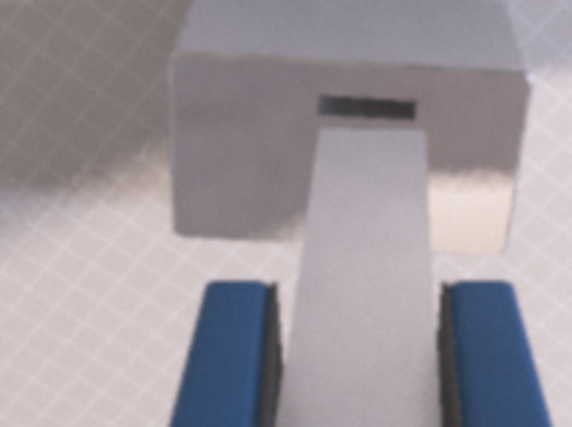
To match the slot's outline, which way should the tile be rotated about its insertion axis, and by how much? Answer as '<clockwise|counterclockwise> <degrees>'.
clockwise 4
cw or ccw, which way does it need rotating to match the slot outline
cw
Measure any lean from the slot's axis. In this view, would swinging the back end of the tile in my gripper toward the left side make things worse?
Yes
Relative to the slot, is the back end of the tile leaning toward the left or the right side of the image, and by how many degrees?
Toward the left side, 2 degrees
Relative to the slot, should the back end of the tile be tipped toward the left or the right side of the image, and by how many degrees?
Toward the right side, 2 degrees
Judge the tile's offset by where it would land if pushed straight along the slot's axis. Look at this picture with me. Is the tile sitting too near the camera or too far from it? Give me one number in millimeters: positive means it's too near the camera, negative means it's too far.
+2.4 mm
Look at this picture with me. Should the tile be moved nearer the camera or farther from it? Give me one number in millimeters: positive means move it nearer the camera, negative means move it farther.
-2.4 mm
